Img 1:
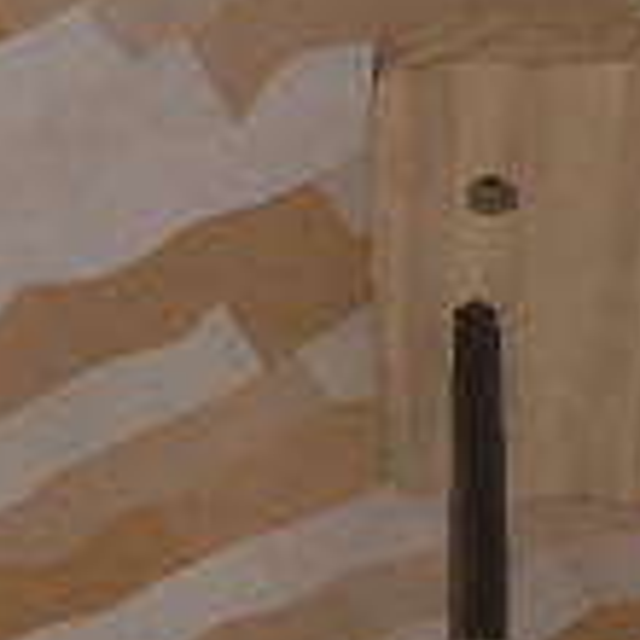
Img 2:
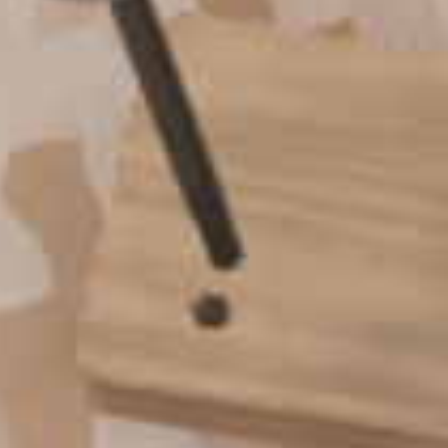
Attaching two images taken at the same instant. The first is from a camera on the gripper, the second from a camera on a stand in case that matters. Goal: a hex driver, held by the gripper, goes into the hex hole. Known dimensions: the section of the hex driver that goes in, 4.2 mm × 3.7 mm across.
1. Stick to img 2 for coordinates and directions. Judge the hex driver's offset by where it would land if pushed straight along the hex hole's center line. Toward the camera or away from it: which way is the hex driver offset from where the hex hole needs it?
Toward
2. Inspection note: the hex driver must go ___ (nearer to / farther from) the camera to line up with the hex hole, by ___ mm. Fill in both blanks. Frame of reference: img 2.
Farther from, 1.5 mm
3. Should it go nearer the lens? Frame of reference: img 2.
No
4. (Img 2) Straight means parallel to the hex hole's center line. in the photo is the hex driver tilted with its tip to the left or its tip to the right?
right
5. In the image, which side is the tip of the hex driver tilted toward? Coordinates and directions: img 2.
Right
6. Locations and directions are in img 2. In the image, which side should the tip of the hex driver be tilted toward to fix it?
Left
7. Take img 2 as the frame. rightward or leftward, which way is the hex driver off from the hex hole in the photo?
rightward
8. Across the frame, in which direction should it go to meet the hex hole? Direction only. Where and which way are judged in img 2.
left
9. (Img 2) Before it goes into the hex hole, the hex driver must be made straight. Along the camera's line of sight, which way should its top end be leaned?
Toward the camera
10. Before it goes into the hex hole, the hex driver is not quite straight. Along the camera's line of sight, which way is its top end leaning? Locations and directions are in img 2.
Away from the camera
